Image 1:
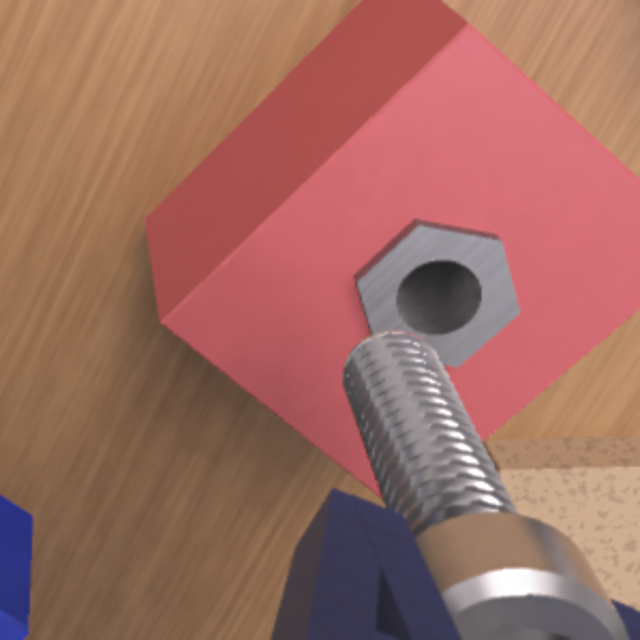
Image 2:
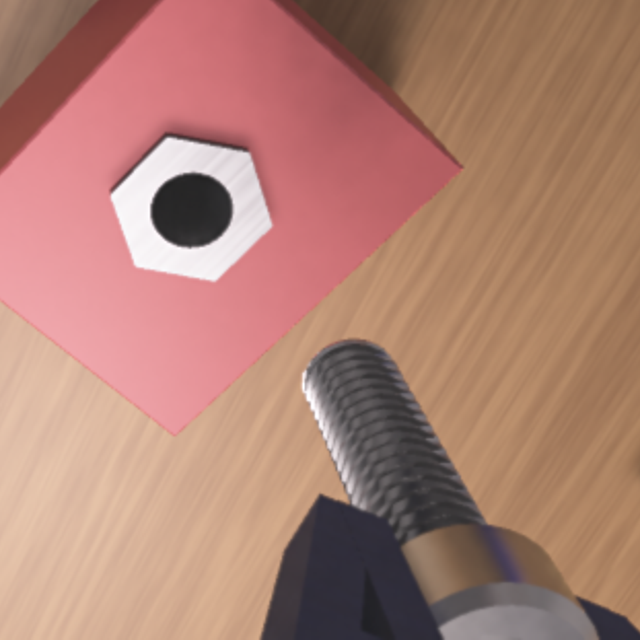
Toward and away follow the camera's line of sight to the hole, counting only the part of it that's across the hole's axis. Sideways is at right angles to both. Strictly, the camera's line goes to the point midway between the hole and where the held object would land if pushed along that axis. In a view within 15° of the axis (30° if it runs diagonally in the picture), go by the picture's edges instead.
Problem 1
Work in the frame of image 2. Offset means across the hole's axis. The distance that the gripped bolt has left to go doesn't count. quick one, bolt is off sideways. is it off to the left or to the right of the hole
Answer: to the right

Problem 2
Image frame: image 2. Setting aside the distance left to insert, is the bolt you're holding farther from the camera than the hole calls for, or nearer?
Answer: Farther

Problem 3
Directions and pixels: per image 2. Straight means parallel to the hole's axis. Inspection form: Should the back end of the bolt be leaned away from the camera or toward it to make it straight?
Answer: The back end should be leaned 2° toward the camera.

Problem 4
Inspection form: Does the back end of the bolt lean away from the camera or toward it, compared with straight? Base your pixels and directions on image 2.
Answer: The back end leans 2° away from the camera.

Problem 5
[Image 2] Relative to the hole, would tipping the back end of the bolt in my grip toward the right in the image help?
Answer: No

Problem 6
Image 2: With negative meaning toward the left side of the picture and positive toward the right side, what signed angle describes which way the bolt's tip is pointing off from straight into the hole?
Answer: -2°
